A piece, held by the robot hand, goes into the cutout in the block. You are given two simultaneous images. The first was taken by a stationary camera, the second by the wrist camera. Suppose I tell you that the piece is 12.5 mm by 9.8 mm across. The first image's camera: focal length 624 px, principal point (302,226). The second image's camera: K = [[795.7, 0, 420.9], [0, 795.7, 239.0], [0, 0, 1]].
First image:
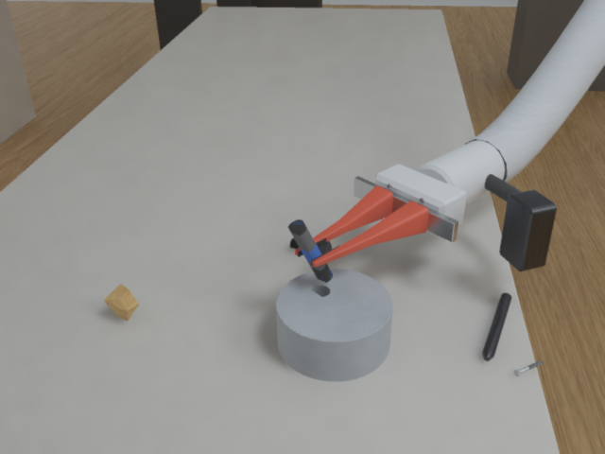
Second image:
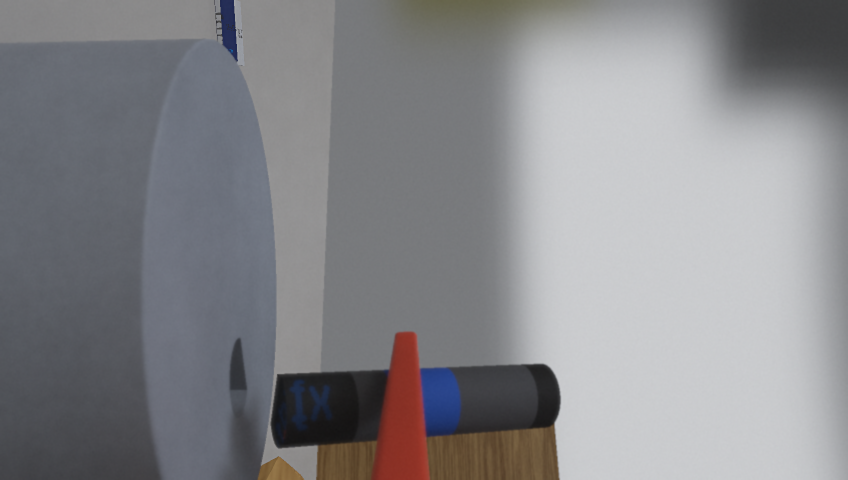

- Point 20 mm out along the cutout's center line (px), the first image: (320,269)
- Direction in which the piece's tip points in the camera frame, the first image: [0.41, 0.73, 0.55]
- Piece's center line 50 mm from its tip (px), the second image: (529,396)
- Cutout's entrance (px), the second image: (239,377)
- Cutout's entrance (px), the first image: (321,291)
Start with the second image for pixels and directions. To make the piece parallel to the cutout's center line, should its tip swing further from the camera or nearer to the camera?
Further
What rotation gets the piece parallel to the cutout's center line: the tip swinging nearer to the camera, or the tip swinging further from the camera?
Further
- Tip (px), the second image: (277,410)
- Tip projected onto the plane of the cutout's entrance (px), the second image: (232,411)
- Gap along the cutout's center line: 8 mm
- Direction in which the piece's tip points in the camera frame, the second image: [-0.92, -0.03, -0.40]
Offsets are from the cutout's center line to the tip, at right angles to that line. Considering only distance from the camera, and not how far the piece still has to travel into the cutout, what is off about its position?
It is too close to the camera
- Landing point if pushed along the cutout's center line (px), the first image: (325,285)
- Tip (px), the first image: (325,277)
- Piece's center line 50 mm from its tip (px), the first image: (297,228)
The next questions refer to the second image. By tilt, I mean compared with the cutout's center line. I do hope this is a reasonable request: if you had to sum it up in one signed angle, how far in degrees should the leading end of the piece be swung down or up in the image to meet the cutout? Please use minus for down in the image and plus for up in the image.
+2°
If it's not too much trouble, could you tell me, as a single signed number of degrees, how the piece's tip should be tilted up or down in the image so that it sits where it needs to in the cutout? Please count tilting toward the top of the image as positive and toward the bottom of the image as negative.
+2°
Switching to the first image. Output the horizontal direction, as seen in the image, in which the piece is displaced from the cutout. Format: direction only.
right
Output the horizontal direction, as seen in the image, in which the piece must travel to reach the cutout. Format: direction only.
left
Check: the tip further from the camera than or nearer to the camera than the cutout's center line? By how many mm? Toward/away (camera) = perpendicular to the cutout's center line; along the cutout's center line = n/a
Further, 6 mm
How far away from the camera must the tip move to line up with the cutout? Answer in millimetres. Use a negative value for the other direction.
-6
